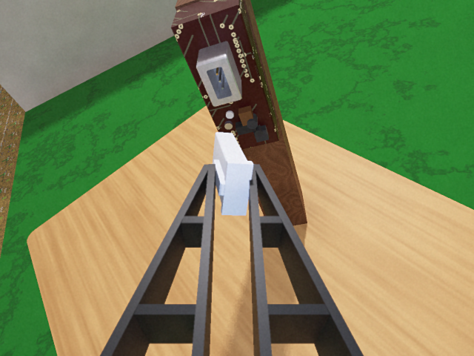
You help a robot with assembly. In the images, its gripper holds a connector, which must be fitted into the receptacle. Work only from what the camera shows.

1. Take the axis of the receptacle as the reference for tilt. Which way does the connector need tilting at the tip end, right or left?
Right

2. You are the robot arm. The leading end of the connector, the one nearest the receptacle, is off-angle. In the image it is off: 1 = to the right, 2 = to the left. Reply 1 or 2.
2

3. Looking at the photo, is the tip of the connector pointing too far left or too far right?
It's pointing too far left.

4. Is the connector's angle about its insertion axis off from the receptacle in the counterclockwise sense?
No.

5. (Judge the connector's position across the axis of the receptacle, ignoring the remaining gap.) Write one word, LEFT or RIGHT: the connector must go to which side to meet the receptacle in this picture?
LEFT

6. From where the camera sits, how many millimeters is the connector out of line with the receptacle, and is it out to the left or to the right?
2 mm, to the right

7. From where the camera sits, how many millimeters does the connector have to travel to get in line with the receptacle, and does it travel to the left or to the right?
2 mm, to the left

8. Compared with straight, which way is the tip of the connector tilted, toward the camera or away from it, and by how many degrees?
Away from the camera, 23.1°

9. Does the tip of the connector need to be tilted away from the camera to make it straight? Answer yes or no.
no

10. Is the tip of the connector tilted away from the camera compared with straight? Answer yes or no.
yes

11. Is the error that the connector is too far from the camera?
Yes

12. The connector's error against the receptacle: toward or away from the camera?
Away

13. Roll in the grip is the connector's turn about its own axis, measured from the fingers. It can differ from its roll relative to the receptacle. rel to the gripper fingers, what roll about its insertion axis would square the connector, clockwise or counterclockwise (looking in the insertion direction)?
counterclockwise

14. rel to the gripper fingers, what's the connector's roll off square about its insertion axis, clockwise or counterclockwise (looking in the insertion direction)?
clockwise

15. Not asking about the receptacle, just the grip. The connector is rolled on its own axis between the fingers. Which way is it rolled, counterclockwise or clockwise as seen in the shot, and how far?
Clockwise, 6.6°
